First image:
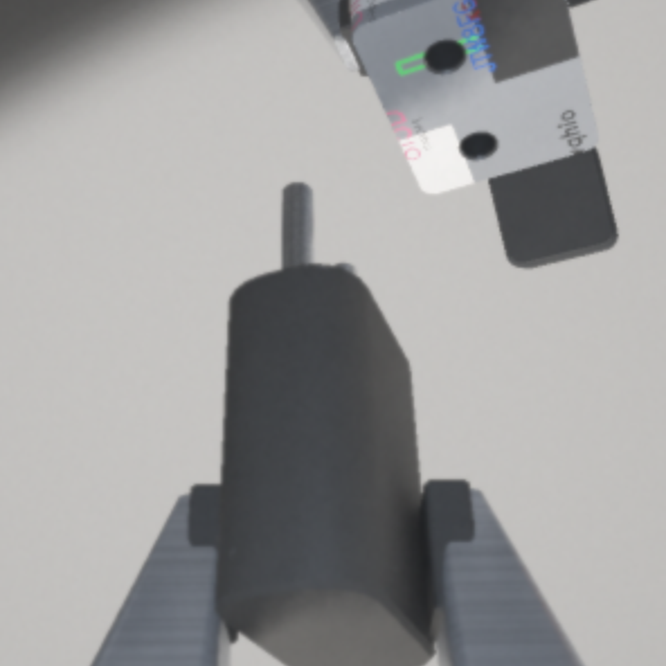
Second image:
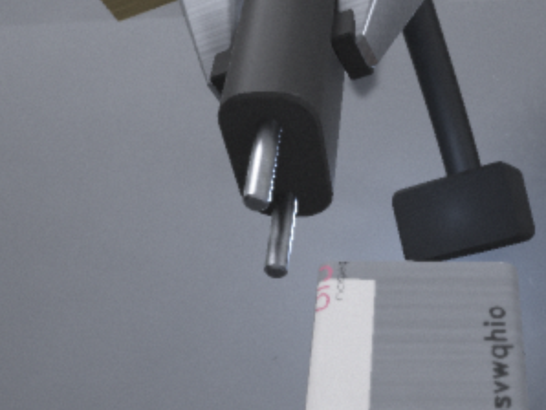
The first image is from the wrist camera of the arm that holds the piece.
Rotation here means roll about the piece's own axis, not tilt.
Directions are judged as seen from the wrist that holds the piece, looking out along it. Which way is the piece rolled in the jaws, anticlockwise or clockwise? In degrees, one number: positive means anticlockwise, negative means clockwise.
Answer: 19
